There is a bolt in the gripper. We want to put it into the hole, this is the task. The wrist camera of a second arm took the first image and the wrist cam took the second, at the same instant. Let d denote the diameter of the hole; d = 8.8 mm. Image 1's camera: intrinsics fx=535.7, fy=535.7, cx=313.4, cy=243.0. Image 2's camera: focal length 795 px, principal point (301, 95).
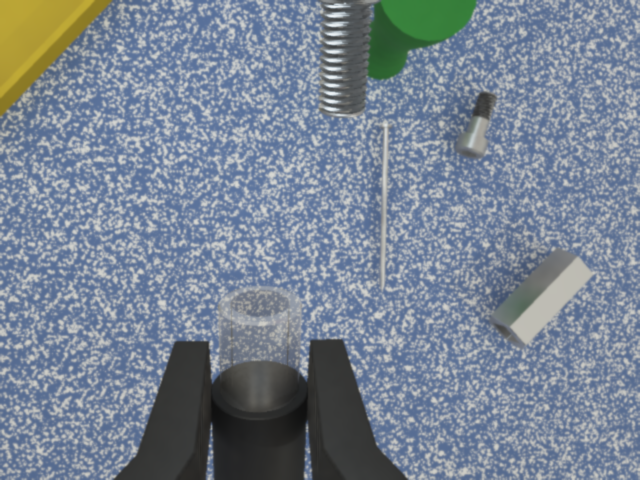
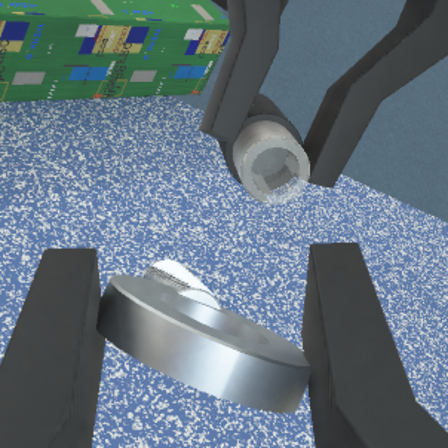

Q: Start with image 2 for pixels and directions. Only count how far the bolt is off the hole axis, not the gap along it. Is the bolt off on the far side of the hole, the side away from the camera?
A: Yes

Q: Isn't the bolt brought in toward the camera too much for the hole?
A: No

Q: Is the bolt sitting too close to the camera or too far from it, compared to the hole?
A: Too far

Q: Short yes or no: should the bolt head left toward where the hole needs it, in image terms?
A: No

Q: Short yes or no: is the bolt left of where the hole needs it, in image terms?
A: Yes

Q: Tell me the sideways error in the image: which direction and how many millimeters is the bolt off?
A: Left, 21 mm

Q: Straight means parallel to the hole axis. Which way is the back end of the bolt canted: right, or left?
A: It's canted right.

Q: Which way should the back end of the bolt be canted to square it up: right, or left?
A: It should be canted left.

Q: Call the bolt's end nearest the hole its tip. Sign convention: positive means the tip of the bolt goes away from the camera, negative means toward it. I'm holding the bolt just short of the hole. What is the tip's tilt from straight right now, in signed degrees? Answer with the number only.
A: 8

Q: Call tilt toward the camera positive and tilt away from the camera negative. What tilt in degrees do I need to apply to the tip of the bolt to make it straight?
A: +8°
